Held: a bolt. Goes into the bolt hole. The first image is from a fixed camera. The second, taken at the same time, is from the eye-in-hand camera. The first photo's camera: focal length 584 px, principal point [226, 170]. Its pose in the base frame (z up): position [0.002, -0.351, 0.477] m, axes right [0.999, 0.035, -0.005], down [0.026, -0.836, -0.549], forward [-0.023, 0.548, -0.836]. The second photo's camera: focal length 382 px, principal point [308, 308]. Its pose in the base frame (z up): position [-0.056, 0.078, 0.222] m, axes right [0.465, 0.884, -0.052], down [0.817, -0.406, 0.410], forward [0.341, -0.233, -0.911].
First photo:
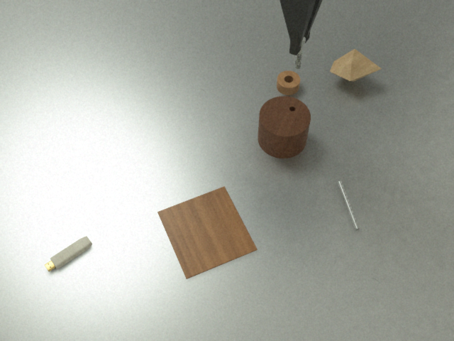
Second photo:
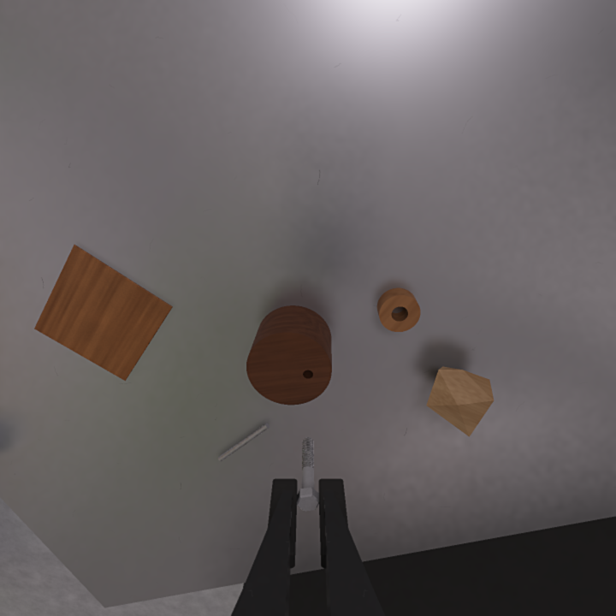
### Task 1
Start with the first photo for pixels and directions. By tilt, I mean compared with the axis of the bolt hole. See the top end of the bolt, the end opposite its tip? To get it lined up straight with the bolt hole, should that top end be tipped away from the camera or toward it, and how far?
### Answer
Toward the camera, 4 degrees.
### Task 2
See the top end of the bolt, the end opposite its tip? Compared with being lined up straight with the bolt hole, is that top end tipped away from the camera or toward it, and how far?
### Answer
Away from the camera, 4 degrees.
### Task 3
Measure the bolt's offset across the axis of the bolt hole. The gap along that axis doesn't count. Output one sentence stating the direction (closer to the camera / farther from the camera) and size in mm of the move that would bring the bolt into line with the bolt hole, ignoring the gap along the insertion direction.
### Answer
Move it 3 mm closer to the camera.
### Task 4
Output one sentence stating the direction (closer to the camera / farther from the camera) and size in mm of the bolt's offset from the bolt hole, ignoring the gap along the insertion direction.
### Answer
The bolt is 3 mm farther from the camera.
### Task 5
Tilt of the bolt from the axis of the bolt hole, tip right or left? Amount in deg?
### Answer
right, 1°
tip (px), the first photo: [297, 67]
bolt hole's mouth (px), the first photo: [292, 108]
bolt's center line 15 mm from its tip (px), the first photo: [299, 54]
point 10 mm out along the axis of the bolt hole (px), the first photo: [293, 102]
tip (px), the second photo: [308, 441]
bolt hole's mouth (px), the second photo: [308, 374]
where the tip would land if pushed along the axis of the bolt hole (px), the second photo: [312, 372]
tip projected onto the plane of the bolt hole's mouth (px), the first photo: [292, 106]
